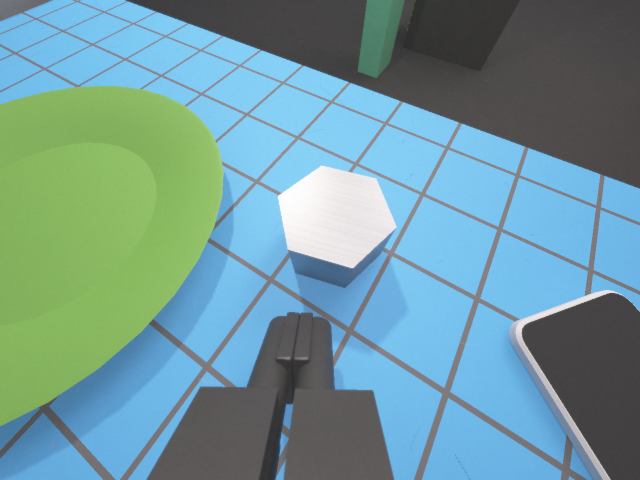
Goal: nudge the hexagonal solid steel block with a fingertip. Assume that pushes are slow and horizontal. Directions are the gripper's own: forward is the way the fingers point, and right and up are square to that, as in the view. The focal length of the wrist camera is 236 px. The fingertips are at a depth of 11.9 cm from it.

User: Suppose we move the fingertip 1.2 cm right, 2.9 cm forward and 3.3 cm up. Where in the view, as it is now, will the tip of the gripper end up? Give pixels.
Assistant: (325, 252)

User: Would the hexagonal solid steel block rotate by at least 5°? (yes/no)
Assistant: no
